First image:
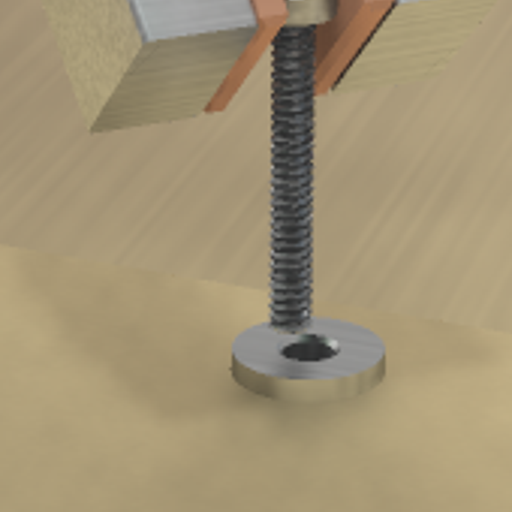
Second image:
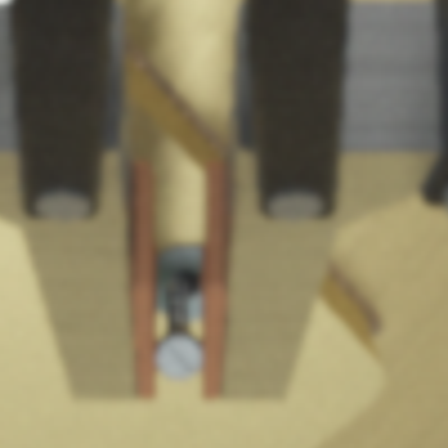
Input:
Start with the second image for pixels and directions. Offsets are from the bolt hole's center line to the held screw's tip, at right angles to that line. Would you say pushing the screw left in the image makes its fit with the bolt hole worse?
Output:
Yes
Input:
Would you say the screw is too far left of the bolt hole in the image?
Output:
Yes
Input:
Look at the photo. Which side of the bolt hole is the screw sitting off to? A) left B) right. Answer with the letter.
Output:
A
